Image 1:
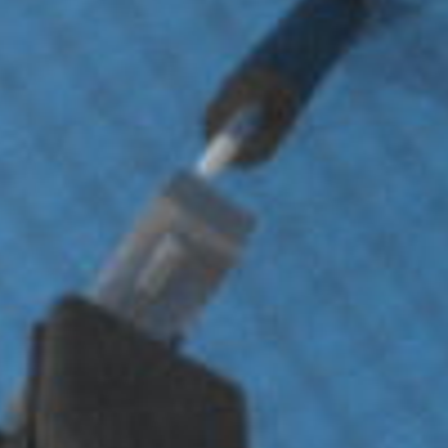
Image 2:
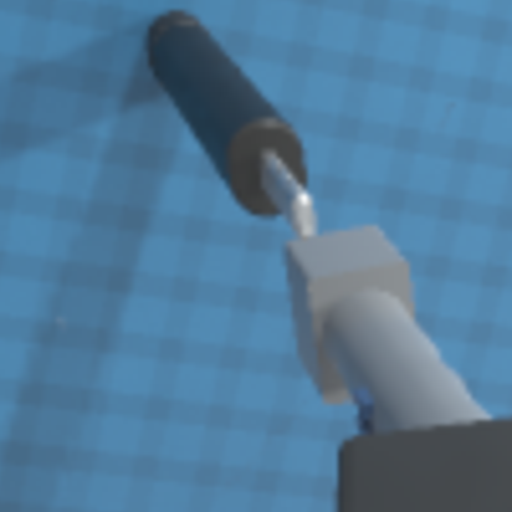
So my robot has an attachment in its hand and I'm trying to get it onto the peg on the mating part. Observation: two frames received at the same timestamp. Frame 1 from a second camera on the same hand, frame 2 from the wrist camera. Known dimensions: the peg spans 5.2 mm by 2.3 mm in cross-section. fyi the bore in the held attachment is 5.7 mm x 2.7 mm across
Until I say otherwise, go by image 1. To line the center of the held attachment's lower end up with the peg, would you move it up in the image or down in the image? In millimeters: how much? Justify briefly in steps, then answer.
Leading end at (184, 244), peg at (216, 157)
Gap along the axis ≈ 29.7 mm
Pushed straight on, it lands at (230, 180)
Its miss has a component of 22.9 px down in the image
Scale that way ≈ 9.23 px/mm
Offset = 22.9 / 9.23 = 2.5 mm
Final answer: Up, 2.5 mm

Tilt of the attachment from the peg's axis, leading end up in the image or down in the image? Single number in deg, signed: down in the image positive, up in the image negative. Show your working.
Leading end at (184, 244)
20 mm back along its center line: (146, 296)
If it were straight, that would be at (145, 297)
The difference has a component of 0.6 px up in the image
At about 11.21 px/mm, that's 0.6 / 11.21 = 0.1 mm
Its tail end leans asin(0.1 / 20) = 0° that way
Final answer: 0
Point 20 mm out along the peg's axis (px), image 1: (185, 196)
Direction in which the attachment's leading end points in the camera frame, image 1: [0.15, -0.24, 0.96]
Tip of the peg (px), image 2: (305, 219)
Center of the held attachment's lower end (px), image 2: (337, 292)
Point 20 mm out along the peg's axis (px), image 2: (343, 270)
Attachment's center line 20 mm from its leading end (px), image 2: (386, 362)
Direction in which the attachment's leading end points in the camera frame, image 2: [-0.30, -0.24, 0.93]
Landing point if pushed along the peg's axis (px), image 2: (280, 212)
